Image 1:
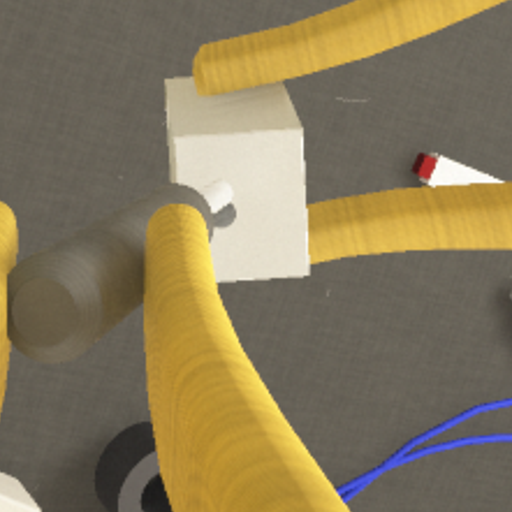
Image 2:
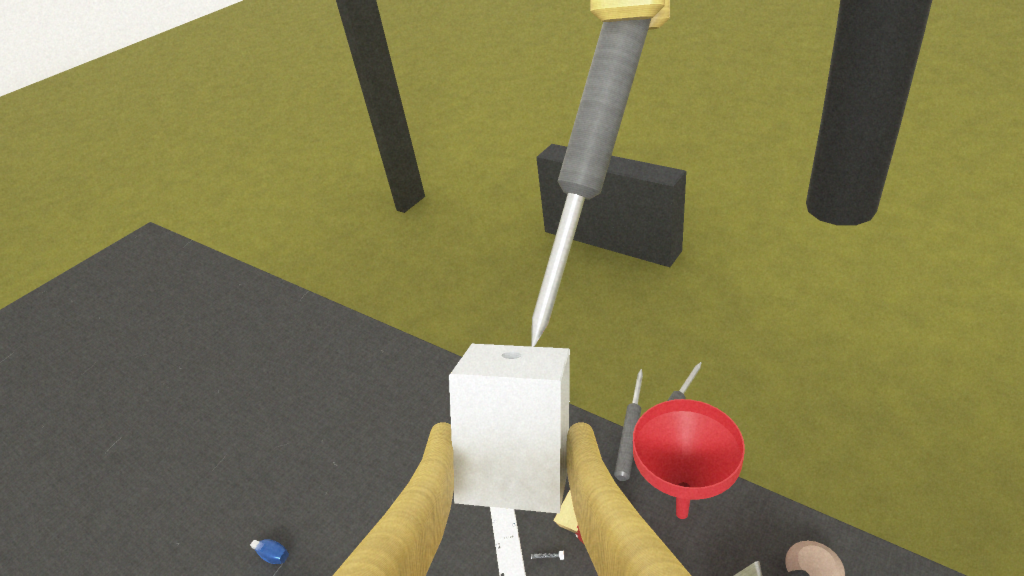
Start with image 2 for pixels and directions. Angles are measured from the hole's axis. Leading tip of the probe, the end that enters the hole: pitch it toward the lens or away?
Away

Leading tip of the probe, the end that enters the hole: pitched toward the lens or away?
Toward the lens

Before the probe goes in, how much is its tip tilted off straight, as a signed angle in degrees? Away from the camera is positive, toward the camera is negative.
-12°

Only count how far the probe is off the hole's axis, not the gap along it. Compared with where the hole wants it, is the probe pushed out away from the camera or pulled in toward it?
Pulled in

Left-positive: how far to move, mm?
5.0 mm

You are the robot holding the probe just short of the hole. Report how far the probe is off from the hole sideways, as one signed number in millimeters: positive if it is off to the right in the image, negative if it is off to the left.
+5.0 mm

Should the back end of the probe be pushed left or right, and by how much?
Left, 17°
